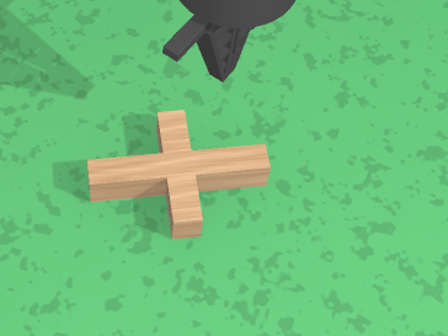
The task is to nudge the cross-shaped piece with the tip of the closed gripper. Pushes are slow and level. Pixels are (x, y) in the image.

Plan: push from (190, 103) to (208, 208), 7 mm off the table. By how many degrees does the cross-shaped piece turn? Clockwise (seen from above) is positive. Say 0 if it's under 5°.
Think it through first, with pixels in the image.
In the image, it goes mostly down.
The center of mass is at (178, 172).
The push's line passes right of the center of mass.
Pushing down, right of the center of mass, turns it clockwise.
Answer: 26
